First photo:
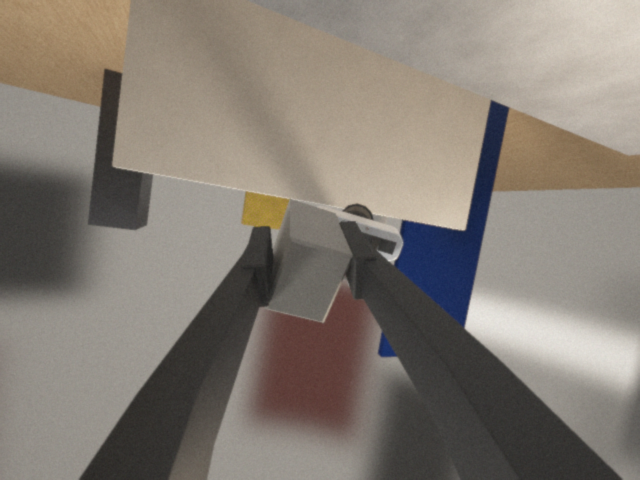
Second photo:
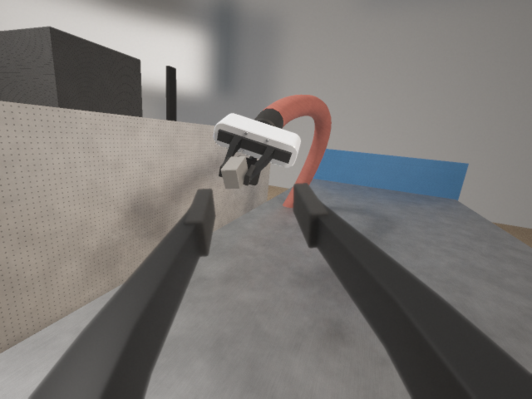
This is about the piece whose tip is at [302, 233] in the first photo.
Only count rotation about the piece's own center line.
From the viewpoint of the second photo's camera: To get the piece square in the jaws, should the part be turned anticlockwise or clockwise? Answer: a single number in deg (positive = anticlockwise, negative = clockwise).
-22

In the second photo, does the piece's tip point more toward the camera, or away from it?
Toward

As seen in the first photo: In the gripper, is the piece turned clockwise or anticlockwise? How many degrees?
Clockwise, 22°
